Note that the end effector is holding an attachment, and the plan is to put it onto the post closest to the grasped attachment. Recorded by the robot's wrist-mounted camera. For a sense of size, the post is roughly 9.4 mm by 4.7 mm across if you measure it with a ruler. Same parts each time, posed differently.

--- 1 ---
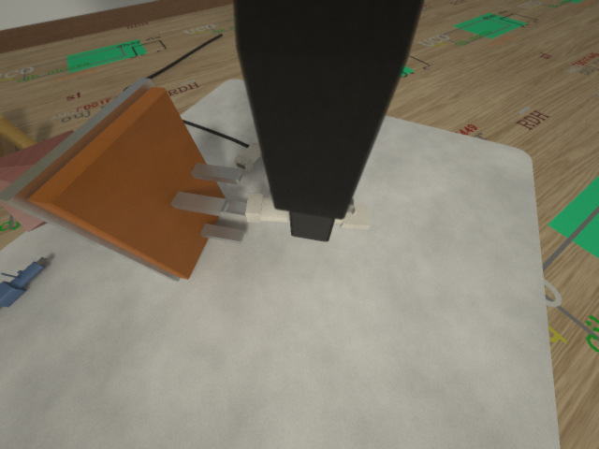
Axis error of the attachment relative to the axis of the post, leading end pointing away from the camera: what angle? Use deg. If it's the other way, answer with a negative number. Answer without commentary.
-13

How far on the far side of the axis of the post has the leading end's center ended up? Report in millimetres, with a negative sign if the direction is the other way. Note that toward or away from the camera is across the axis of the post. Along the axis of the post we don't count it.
4.3
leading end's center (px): (247, 207)

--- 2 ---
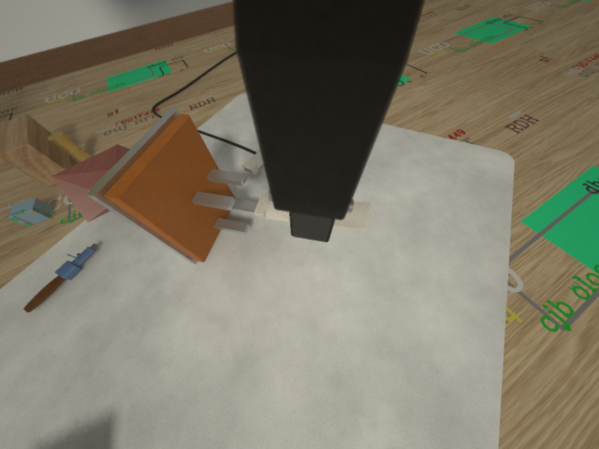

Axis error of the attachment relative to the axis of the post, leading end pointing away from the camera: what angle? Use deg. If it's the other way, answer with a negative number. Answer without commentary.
18

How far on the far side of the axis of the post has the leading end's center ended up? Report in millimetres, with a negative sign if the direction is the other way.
-1.6
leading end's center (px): (261, 207)

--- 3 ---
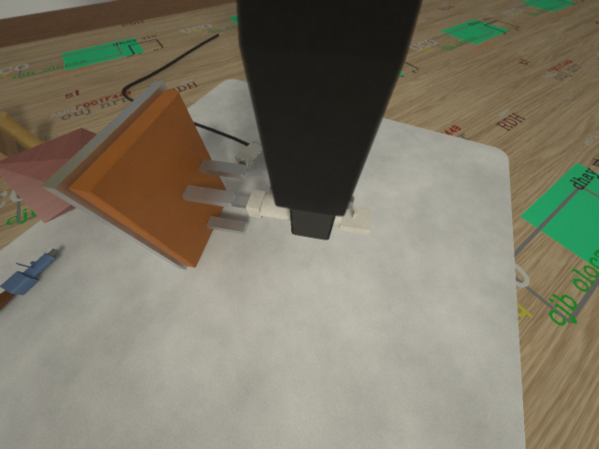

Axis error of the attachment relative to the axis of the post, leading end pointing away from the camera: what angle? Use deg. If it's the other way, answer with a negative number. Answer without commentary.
0

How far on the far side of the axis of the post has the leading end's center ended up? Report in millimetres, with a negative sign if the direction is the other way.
0.0
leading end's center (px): (250, 202)

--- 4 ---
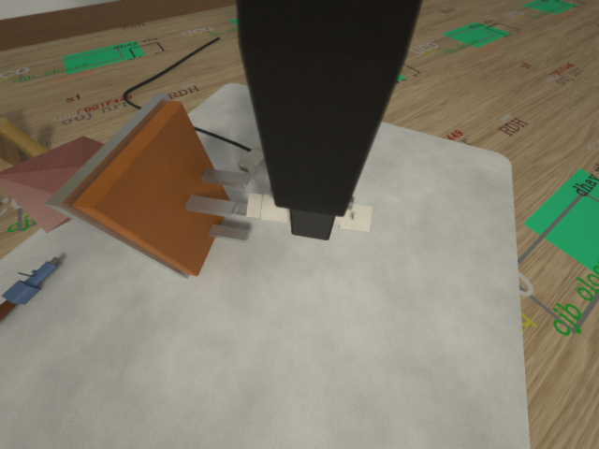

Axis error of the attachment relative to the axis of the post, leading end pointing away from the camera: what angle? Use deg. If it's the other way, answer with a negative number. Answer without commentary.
-1

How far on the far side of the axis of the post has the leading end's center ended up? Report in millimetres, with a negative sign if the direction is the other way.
-0.4
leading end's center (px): (249, 205)
